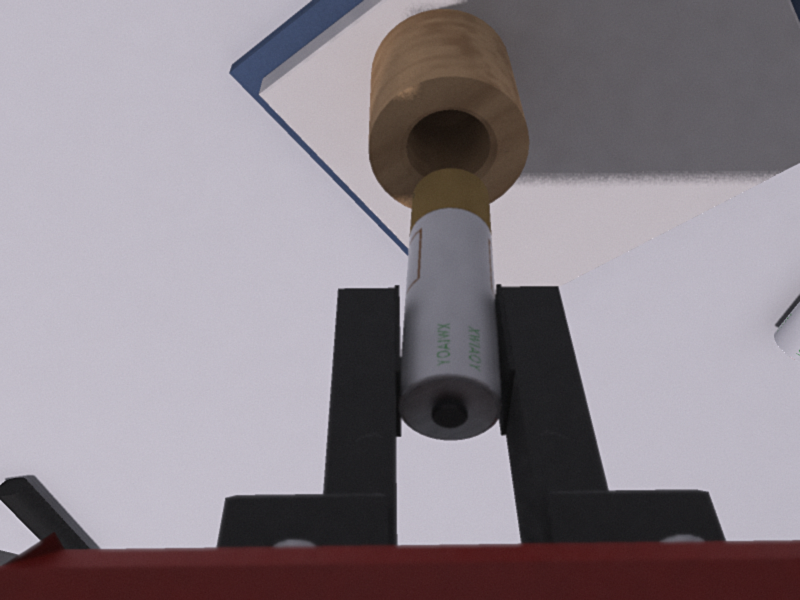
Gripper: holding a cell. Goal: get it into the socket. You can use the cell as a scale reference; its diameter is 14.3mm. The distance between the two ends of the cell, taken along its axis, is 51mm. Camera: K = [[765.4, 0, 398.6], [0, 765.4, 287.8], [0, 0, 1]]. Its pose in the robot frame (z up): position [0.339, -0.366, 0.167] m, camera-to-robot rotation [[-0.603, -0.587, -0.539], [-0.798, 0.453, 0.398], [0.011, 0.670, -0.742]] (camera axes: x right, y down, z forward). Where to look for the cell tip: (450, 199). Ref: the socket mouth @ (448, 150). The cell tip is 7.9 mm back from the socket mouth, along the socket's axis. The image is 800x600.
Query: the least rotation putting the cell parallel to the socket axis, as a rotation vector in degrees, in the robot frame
[3, -2, 0]
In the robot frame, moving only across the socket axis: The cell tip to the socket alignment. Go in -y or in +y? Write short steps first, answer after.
Move right ≈ 0.6 mm, along [-0.49, -0.87, 0.00]
Move away from the camera ≈ -5.6 mm, along [-0.87, 0.49, 0.00]
y: 0.6 × -0.87 + -5.6 × 0.49 = -3.3 mm
So: -y
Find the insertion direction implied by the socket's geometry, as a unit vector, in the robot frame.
[0.00, 0.00, -1.00]
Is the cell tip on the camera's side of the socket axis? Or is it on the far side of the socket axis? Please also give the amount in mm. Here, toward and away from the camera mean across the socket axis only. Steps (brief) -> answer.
Tip at (450, 199), socket at (448, 150)
Gap along the axis ≈ 7.9 mm
Pushed straight in, it lands at (448, 175)
Its miss has a component of 24.8 px away from the camera
Scale that way ≈ 4.43 px/mm
Offset = 24.8 / 4.43 = 5.6 mm
So: 5.6 mm to the far side
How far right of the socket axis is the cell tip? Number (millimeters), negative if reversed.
-0.6
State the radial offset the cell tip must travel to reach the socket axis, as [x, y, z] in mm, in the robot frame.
[4.6, -3.3, 0.0]
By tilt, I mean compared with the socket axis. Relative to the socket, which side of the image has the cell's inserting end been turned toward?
Right
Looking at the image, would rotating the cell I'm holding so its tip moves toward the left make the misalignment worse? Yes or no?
No
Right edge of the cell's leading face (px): (489, 196)
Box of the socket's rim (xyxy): [406, 112, 490, 186]
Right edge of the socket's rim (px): (491, 145)
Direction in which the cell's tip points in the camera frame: [0.05, -0.67, 0.74]
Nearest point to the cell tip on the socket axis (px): (451, 174)
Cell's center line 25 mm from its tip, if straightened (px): (459, 290)
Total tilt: 4 degrees
